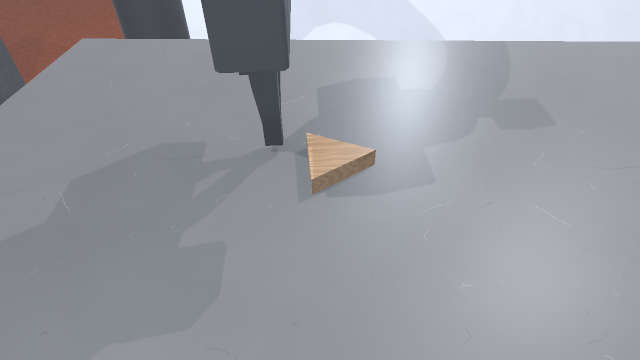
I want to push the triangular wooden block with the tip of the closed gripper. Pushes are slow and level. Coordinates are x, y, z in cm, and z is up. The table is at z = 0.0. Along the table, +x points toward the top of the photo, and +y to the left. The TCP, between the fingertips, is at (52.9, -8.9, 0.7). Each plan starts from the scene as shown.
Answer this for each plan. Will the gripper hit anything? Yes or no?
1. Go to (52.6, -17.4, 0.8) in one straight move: Yes
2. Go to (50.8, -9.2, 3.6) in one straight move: No
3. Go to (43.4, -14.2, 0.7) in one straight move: Yes
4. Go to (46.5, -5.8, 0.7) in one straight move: No
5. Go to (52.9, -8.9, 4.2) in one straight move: No
